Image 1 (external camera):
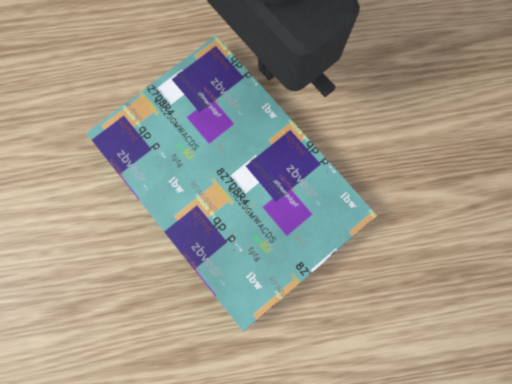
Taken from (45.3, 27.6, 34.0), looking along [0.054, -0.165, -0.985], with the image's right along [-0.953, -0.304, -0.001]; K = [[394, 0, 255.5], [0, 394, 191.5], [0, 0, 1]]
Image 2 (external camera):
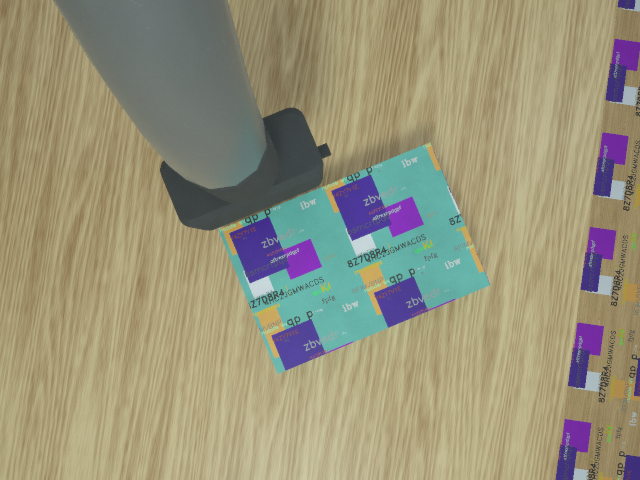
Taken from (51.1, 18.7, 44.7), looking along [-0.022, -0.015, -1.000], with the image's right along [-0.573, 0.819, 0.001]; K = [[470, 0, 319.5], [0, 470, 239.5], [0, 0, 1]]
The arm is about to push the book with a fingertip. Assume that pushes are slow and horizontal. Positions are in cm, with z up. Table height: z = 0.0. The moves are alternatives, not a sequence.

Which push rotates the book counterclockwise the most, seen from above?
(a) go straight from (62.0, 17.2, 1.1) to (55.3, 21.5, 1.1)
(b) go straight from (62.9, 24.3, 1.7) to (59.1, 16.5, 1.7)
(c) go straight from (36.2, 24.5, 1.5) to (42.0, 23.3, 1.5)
(a)

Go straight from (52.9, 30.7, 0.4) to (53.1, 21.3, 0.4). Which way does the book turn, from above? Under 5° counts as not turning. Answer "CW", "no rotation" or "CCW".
CW

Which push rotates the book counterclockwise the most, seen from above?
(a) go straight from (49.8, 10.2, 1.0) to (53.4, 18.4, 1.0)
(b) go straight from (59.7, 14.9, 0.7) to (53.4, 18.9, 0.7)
(a)

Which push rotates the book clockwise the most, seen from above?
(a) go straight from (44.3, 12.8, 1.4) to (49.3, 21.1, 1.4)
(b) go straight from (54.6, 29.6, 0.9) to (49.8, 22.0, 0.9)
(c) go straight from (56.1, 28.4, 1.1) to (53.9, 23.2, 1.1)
(c)

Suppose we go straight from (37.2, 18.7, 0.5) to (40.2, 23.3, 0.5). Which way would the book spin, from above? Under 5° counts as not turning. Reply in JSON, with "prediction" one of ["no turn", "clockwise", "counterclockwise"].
{"prediction": "clockwise"}

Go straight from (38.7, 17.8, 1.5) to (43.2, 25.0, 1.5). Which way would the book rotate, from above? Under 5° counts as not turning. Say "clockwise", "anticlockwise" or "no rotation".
clockwise
